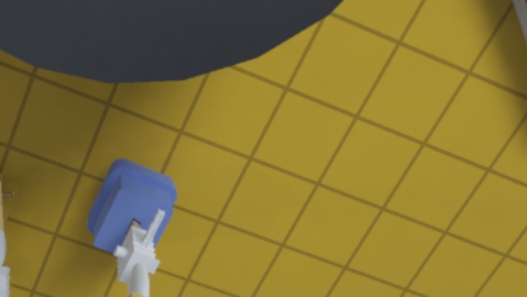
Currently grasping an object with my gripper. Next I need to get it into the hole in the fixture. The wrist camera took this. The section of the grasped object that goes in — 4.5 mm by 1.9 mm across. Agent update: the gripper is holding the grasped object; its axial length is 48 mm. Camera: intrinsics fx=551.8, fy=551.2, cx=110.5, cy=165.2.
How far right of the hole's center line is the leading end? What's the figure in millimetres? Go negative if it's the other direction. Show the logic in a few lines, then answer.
Leading end at (132, 227), hole at (133, 227)
Gap along the axis ≈ 0.2 mm
Pushed straight in, it lands at (132, 227)
Its miss has a component of 0.5 px left
Scale that way ≈ 3.94 px/mm
Offset = 0.5 / 3.94 = 0.1 mm
Final answer: -0.1
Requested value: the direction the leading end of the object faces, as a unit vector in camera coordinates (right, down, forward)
[-0.01, -0.37, 0.93]
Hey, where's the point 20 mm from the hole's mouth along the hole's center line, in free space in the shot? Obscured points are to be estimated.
(136, 270)
